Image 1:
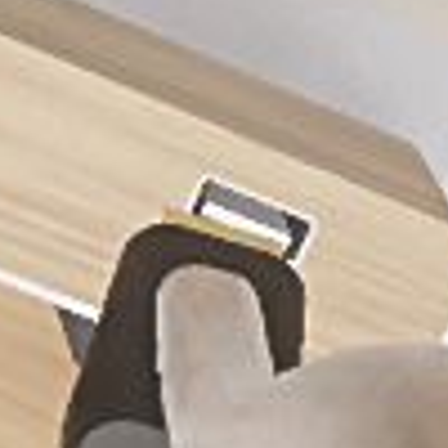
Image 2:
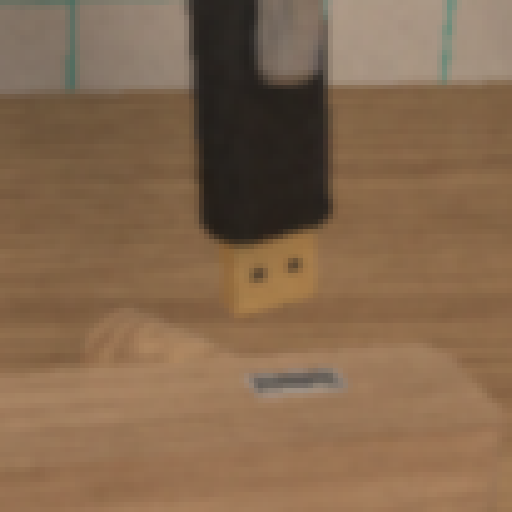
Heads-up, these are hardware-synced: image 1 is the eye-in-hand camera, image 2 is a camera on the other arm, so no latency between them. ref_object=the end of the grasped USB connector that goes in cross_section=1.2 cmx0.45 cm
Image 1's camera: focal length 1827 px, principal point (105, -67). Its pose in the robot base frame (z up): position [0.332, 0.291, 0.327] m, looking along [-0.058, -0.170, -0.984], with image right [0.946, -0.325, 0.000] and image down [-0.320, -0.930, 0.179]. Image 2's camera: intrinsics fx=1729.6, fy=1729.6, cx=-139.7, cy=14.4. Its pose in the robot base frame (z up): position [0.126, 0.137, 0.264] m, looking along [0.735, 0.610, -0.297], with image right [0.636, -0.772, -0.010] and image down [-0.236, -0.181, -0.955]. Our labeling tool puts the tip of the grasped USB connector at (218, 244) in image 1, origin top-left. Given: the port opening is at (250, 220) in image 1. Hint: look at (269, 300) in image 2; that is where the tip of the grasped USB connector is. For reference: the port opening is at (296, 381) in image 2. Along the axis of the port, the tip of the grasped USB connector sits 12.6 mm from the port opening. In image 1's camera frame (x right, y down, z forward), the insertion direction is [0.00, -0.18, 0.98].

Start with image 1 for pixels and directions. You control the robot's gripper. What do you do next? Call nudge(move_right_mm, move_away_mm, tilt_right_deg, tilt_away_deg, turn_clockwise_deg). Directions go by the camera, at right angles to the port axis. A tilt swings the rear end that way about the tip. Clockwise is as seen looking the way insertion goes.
nudge(3.6, 2.8, 7, 2, 8)
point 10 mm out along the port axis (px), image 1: (258, 254)
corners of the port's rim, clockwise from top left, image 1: (205, 177), (313, 222), (294, 263), (186, 218)
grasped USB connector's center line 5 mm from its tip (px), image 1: (215, 262)
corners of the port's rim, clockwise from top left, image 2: (246, 376), (332, 369), (346, 387), (259, 394)
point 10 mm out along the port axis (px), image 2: (301, 315)
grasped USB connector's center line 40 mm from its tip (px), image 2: (257, 24)
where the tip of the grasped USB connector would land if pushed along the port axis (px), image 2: (263, 383)
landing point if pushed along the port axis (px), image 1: (211, 202)
